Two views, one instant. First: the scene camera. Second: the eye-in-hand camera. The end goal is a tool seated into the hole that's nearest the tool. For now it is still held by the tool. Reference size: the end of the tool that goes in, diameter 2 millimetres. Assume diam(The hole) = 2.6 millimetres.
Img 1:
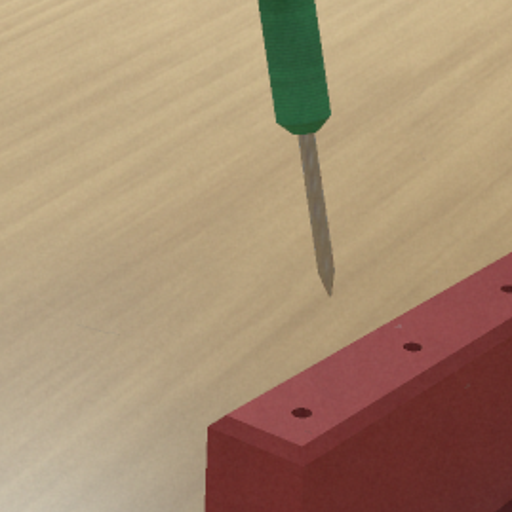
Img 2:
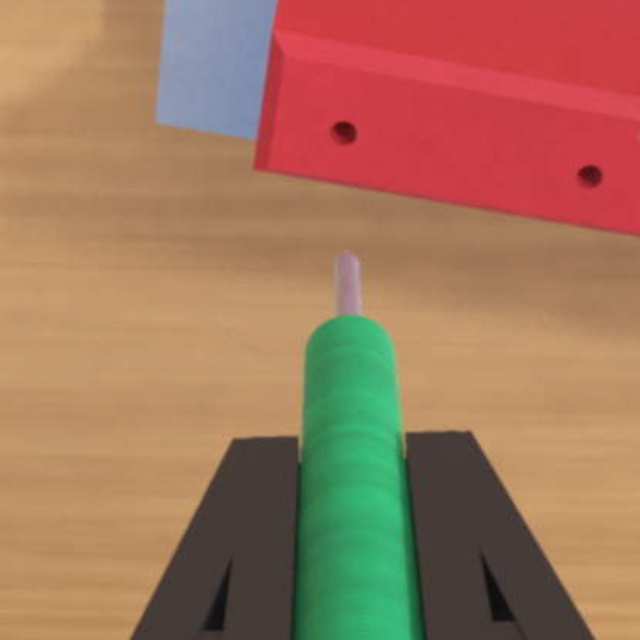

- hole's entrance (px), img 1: (301, 412)
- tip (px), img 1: (330, 296)
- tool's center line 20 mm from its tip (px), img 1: (306, 134)
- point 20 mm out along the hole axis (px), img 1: (309, 264)
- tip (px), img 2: (346, 252)
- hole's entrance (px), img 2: (343, 133)
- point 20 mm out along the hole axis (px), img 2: (331, 255)
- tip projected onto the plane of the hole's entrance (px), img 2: (354, 156)
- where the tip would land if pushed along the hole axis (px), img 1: (323, 414)
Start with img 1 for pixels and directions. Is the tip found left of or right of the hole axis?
right
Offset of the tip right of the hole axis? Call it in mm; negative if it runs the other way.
2.6
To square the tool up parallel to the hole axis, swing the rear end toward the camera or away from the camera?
toward
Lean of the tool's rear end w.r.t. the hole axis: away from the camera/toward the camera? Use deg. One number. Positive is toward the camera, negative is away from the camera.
-10
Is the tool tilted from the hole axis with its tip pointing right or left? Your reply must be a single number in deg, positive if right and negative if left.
11
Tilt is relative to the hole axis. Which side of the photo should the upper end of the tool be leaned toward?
The right.
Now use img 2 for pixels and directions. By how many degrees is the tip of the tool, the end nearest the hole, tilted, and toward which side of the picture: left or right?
2° to the left
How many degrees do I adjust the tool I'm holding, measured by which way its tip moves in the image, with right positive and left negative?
2°
